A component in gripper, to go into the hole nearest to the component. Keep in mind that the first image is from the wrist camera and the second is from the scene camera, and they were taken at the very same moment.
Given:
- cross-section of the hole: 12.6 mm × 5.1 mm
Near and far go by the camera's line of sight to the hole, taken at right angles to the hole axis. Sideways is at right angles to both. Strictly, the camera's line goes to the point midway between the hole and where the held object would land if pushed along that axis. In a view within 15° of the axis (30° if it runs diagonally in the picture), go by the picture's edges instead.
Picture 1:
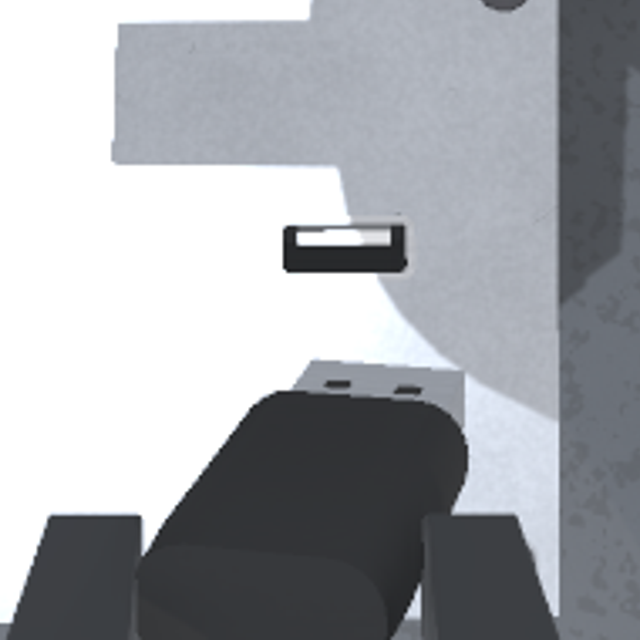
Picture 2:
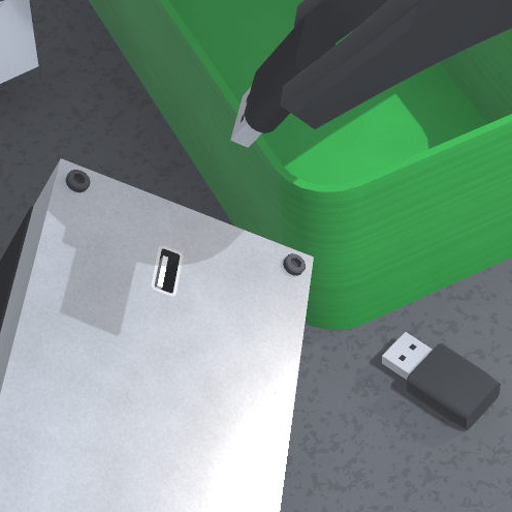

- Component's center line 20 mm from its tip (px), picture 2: (278, 85)
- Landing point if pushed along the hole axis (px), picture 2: (149, 258)
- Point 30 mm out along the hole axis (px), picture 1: (353, 337)
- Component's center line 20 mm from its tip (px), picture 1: (331, 487)
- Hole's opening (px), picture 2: (167, 270)
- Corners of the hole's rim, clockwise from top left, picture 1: (282, 224), (406, 223), (406, 272), (283, 273)
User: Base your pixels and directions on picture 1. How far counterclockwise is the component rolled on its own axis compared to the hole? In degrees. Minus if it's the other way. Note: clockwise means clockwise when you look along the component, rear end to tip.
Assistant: -1
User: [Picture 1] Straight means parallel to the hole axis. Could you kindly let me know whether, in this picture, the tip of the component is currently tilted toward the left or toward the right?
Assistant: The tip is tilted toward the right.
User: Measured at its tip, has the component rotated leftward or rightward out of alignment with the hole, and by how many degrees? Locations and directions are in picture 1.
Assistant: Rightward, 14°
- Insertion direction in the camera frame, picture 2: [-0.48, 0.46, 0.75]
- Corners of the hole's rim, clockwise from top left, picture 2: (161, 247), (180, 254), (172, 294), (154, 287)
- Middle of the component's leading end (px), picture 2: (245, 121)
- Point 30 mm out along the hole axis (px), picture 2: (213, 207)
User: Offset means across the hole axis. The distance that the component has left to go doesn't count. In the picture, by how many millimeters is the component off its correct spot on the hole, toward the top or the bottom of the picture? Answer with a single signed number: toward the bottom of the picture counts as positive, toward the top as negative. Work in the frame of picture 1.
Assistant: -5.1 mm
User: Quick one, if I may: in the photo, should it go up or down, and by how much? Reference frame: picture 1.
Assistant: Down, 5.1 mm
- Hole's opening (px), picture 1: (344, 248)
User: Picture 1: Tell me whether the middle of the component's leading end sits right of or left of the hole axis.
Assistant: Right
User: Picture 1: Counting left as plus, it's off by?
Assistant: -1.6 mm
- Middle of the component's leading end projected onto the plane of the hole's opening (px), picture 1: (361, 199)
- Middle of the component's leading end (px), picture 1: (387, 392)
